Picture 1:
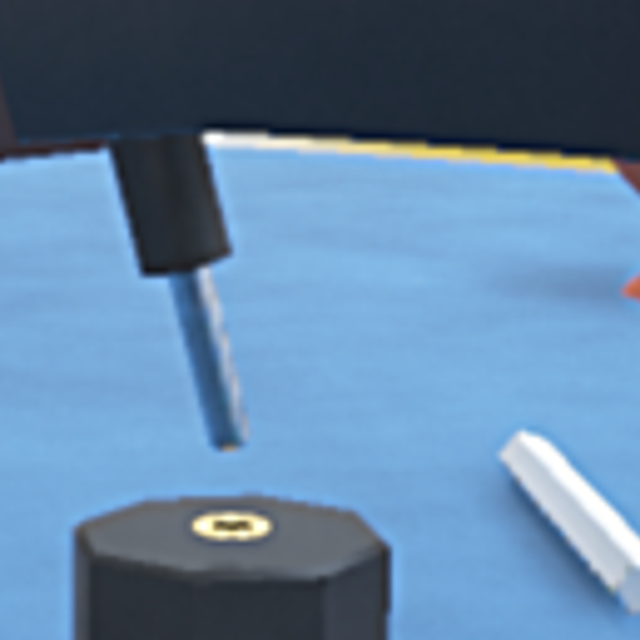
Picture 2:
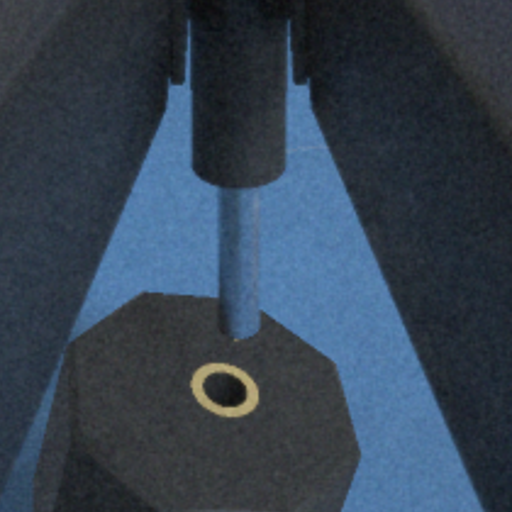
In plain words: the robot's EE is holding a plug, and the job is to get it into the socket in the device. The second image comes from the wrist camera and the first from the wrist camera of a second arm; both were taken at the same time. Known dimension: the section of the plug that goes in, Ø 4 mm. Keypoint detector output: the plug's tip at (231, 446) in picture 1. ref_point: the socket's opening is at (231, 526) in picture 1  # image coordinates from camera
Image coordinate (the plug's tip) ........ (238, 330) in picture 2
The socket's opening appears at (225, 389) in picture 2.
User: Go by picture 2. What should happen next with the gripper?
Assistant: Tilt the plug's upper end 14° to the right and 3° nearer to the camera, pivoting on its tip. Then guide it straight in.
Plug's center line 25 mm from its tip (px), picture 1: (167, 188)
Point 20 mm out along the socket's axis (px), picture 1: (232, 315)
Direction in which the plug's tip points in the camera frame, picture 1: [0.24, 0.90, 0.36]
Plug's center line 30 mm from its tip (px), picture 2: (238, 45)
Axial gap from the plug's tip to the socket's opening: 7.9 mm
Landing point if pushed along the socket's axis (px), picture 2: (220, 391)
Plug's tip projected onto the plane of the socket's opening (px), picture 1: (231, 528)

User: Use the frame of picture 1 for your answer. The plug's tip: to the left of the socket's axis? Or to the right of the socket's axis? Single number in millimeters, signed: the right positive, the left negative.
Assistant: 0.0
